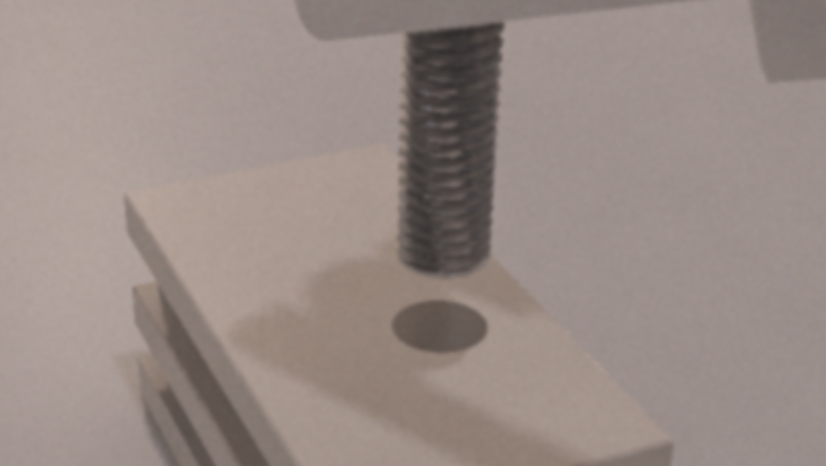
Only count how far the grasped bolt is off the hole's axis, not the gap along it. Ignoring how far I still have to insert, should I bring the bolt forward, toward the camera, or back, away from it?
I should bring it back.
